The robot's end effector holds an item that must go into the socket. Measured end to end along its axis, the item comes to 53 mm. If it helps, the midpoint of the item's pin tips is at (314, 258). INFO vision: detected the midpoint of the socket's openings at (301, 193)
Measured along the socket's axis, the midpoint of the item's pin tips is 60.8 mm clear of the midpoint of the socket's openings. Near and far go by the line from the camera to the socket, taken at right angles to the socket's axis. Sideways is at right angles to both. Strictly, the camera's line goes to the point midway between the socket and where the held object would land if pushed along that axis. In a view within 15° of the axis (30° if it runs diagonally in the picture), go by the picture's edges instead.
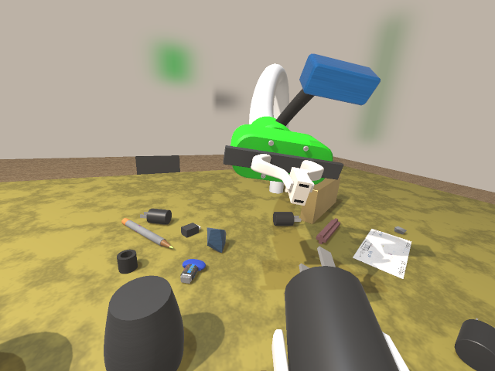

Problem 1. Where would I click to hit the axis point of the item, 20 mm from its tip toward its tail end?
(323, 299)
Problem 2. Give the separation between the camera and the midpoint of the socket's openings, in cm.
15.4 cm
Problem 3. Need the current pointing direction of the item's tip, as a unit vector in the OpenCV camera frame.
[0.11, -0.44, 0.89]
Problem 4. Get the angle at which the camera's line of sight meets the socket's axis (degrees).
30
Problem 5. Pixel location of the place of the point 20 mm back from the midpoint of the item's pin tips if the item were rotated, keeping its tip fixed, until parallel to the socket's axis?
(327, 299)
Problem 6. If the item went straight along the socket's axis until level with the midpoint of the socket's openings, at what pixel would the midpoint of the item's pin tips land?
(294, 194)
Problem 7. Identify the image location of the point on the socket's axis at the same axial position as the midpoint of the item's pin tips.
(325, 257)
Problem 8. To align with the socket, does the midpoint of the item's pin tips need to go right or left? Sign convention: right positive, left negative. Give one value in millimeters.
+5
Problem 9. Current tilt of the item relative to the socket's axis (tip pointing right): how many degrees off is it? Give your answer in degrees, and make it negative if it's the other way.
+3
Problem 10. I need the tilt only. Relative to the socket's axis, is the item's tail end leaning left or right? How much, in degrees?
3 deg left
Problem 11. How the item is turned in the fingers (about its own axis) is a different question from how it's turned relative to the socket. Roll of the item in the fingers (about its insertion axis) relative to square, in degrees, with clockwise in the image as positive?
30°
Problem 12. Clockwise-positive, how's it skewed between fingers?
+30°
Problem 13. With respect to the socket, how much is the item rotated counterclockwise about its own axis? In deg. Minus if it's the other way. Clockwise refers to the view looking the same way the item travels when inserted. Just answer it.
-21
